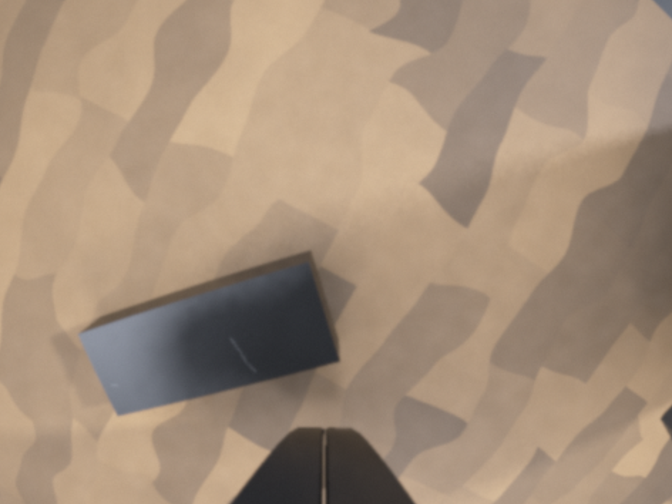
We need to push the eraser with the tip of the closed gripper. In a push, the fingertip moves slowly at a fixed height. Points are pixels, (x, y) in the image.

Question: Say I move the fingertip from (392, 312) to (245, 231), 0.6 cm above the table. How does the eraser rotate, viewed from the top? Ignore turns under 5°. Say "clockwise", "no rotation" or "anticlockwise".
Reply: anticlockwise
